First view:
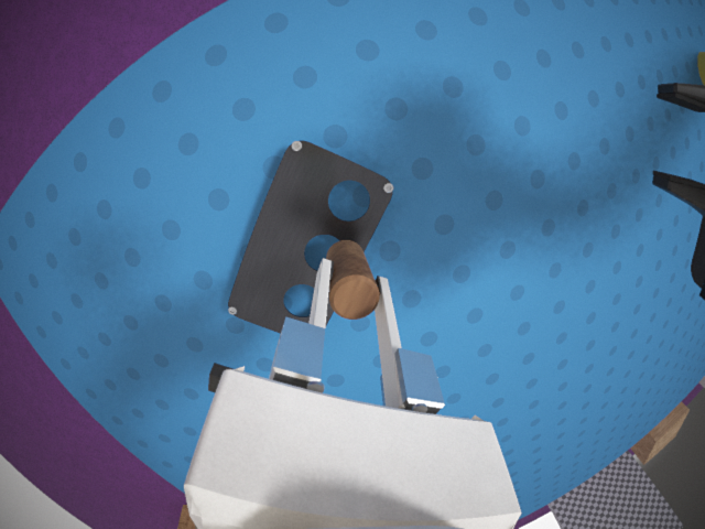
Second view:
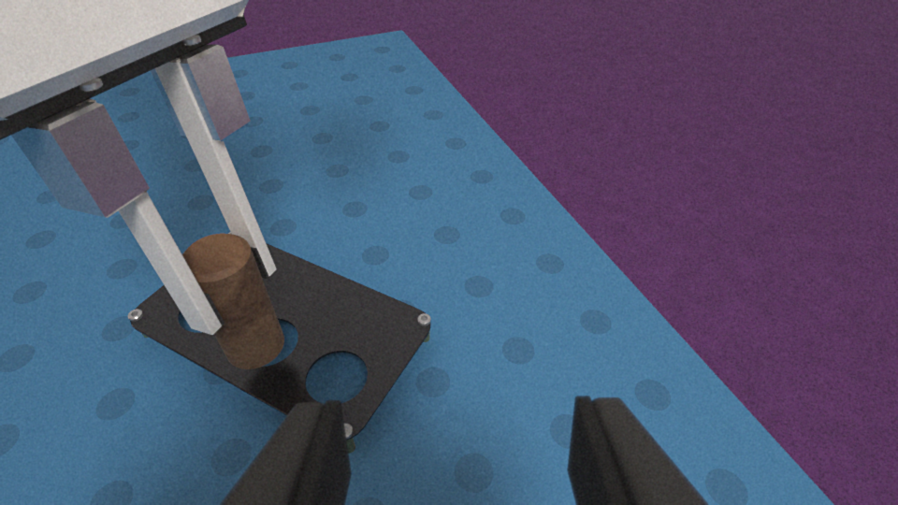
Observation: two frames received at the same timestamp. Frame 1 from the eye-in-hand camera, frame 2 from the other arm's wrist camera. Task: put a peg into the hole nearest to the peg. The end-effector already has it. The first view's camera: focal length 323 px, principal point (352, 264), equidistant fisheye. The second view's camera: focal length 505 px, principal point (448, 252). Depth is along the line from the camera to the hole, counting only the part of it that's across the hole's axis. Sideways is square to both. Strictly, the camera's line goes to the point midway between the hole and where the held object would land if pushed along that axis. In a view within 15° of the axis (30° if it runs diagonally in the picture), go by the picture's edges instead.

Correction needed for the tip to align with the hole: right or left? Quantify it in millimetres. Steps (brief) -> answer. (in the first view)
Tip at (345, 257), hole at (324, 253)
Gap along the axis ≈ 14.7 mm
Pushed straight in, it lands at (343, 249)
Its miss has a component of 19.5 px right
Scale that way ≈ 1.42 px/mm
Offset = 19.5 / 1.42 = 13.7 mm
Answer: left, 13.7 mm

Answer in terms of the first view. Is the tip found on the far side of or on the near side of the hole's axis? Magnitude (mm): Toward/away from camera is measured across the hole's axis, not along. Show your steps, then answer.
The first view: tip at (345, 257), hole at (324, 253)
The second view: tip at (256, 347), hole at (268, 341)
Let g be the gap along the axis, d the offset away from the first view's camera, and s the offset to the right in the first view
s ≈ 13.7 mm
In the first view it looks 3.2 mm out along the axis: 0.34 g + 0.94 d - 0.08 s = 3.2
In the second view it looks -0.4 mm out along the axis: 0.64 g + 0.35 d - 0.69 s = -0.4
Solving: g = 14.5 mm, d = -0.7 mm
Answer: near side, 0.7 mm
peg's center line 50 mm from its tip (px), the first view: (353, 291)
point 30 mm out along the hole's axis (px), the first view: (325, 270)
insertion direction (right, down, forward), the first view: [-0.10, -0.37, 0.92]
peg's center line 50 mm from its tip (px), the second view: (221, 271)
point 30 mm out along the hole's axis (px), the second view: (251, 302)
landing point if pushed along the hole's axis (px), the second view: (264, 365)

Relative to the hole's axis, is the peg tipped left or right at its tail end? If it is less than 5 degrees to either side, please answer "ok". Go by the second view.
ok
